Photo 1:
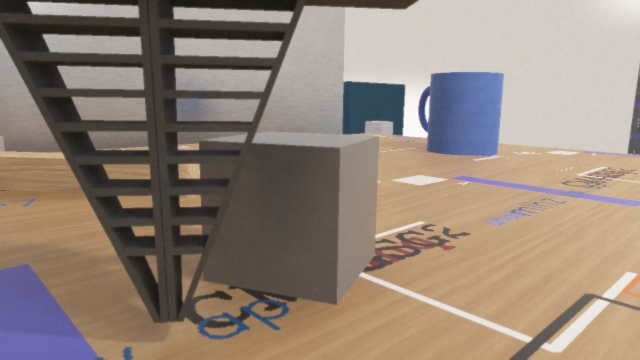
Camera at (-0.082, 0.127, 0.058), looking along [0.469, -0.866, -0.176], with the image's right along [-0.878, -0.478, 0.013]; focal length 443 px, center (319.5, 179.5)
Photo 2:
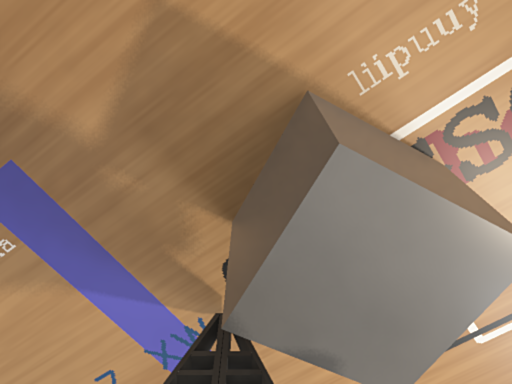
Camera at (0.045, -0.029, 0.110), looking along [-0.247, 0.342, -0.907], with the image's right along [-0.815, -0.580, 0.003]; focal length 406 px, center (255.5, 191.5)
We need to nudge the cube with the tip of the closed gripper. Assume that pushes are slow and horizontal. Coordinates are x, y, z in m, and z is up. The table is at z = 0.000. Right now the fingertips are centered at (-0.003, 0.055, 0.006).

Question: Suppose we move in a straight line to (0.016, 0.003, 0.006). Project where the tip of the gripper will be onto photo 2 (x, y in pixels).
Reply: (271, 173)

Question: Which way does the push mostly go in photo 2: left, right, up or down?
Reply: up

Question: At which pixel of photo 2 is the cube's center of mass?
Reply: (349, 232)

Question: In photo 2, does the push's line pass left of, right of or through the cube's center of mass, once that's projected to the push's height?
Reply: Left of it

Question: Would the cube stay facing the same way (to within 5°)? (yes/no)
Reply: no
